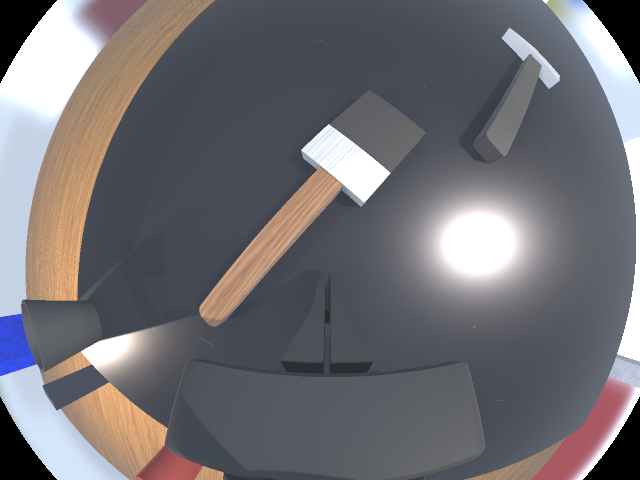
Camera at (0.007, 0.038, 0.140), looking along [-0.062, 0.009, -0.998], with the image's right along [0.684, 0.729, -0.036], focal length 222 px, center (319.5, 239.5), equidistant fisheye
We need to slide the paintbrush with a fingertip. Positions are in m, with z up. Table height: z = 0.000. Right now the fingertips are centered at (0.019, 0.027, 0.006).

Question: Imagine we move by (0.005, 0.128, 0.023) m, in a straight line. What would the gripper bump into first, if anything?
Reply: Nothing
